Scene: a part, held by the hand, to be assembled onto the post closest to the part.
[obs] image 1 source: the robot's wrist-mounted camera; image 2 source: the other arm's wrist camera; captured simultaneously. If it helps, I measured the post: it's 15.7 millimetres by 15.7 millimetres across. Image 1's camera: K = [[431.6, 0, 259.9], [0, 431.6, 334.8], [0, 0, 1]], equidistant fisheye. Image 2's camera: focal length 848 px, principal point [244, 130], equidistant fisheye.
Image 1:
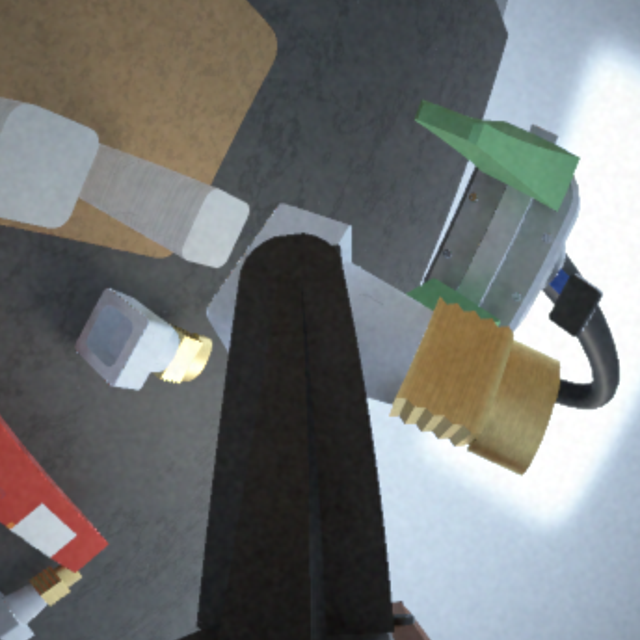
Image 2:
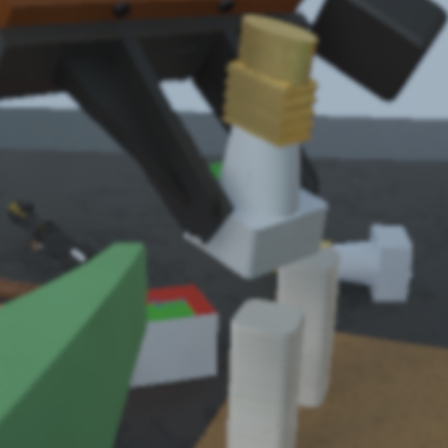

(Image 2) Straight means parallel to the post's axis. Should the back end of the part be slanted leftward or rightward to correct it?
It should be slanted leftward.

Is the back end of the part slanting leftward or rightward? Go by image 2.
It slants rightward.

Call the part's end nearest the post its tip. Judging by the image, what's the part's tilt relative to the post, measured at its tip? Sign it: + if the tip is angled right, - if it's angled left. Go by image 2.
-4°

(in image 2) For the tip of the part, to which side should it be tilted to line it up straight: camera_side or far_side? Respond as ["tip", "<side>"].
["tip", "camera_side"]

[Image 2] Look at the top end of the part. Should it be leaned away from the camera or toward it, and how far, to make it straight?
Away from the camera, 8 degrees

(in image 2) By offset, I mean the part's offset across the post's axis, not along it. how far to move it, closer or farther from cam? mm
closer, 4.8 mm

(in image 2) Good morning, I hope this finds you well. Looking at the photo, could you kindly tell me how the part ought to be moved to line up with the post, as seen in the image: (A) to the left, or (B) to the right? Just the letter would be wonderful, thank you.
B

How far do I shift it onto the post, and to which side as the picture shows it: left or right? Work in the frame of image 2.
5.1 mm to the right

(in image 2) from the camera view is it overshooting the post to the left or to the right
to the left

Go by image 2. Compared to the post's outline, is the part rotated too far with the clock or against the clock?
with

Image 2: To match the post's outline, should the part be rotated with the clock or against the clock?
against
